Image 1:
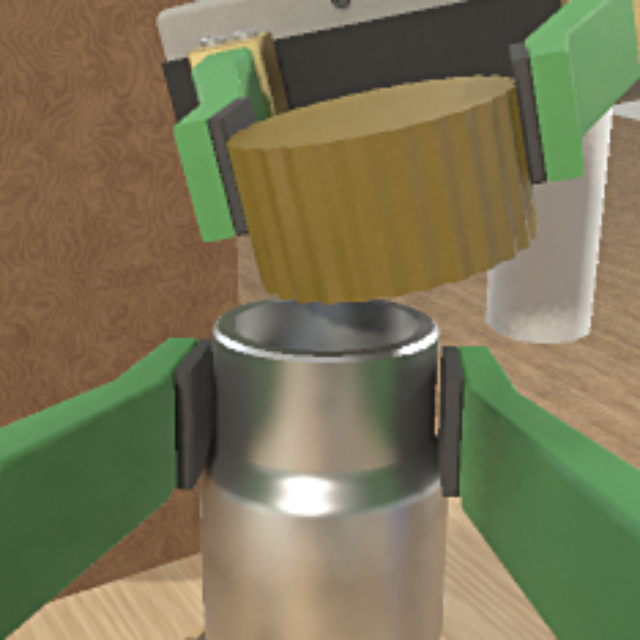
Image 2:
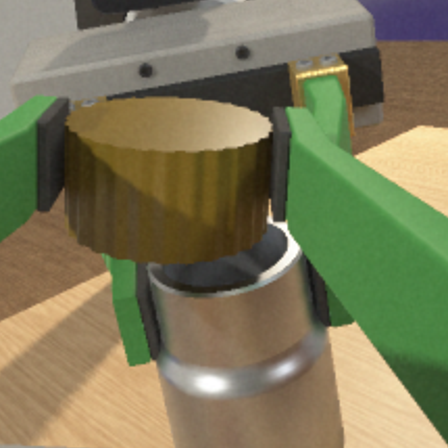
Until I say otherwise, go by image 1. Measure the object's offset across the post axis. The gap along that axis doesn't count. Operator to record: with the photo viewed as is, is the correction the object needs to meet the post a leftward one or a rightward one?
Leftward

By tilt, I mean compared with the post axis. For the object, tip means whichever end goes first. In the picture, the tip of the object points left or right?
right

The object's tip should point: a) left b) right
a

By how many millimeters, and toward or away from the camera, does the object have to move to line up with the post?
2.2 mm toward the camera.

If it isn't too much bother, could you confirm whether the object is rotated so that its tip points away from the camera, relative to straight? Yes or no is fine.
Yes

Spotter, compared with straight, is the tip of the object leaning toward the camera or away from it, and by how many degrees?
Away from the camera, 4°

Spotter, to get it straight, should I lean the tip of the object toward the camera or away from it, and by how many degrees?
Toward the camera, 4°
